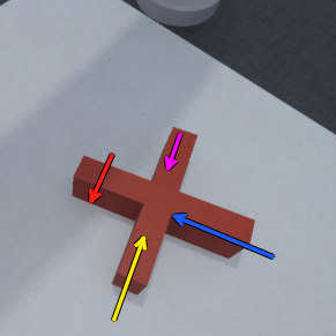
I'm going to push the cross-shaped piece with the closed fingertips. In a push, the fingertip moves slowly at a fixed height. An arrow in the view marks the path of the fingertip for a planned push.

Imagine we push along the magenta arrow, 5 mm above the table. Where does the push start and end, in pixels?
From [180, 134] to [167, 168]

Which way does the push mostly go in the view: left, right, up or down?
down

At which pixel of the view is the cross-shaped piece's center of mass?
[156, 207]

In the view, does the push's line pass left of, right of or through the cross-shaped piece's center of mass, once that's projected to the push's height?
Through it

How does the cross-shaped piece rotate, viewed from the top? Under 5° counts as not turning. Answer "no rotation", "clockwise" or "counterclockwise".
no rotation
